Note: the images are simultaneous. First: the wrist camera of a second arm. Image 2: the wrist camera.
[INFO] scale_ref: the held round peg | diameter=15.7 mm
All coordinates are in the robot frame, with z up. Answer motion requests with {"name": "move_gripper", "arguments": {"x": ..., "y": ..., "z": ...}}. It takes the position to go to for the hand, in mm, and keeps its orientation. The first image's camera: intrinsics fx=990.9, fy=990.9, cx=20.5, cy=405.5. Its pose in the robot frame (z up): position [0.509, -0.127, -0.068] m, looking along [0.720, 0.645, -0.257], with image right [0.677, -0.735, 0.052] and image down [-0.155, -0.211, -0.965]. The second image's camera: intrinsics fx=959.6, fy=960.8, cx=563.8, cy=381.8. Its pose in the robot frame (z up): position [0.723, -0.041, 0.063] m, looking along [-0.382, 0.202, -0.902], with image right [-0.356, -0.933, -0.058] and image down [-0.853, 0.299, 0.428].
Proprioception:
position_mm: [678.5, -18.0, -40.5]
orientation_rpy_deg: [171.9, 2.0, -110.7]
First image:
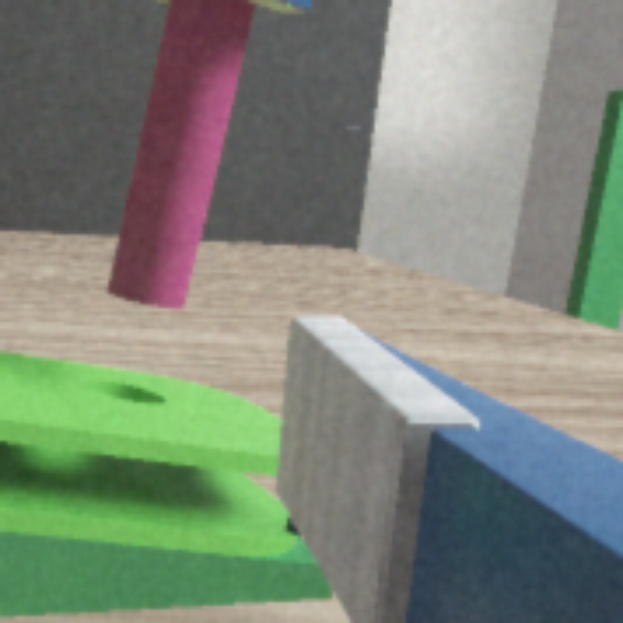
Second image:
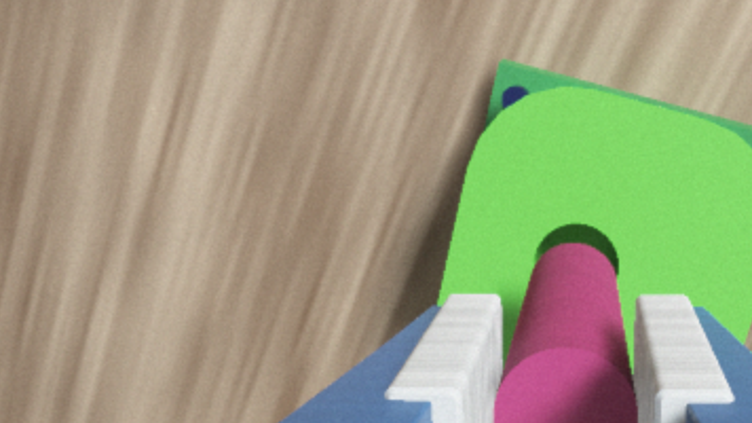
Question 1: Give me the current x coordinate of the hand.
678.5

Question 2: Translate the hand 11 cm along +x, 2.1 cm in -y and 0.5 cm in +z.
{"name": "move_gripper", "arguments": {"x": 788.5, "y": -39.0, "z": -35.5}}
